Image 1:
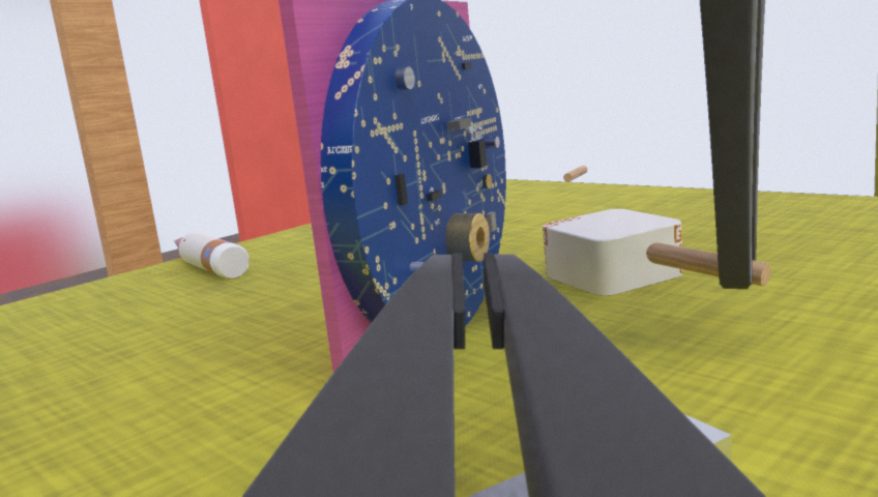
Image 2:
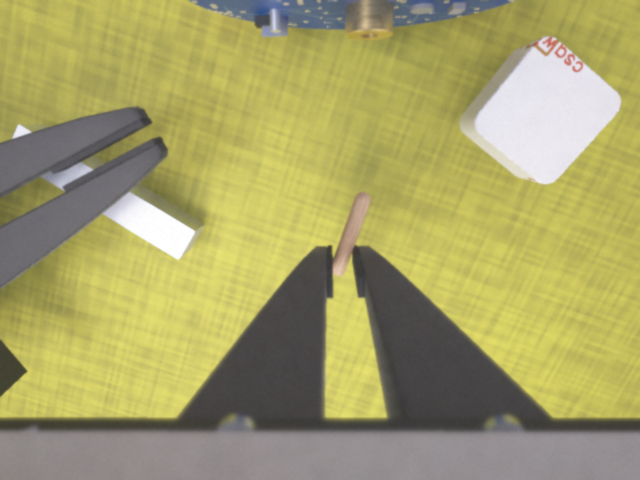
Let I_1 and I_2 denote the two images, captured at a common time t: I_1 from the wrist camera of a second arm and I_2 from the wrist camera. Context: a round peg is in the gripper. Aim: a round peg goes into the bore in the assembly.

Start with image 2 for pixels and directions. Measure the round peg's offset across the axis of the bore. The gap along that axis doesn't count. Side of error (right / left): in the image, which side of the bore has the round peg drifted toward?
Left
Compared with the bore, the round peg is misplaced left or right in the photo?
Left
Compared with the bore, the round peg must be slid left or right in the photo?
Right
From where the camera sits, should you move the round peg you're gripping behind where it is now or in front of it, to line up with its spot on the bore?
In front
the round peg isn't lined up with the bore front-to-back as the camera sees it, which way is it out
back, away from the camera
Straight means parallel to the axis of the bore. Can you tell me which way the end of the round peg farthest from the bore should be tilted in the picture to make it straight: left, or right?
Right
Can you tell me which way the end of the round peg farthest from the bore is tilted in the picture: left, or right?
Left
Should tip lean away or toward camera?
away
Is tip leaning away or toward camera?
toward
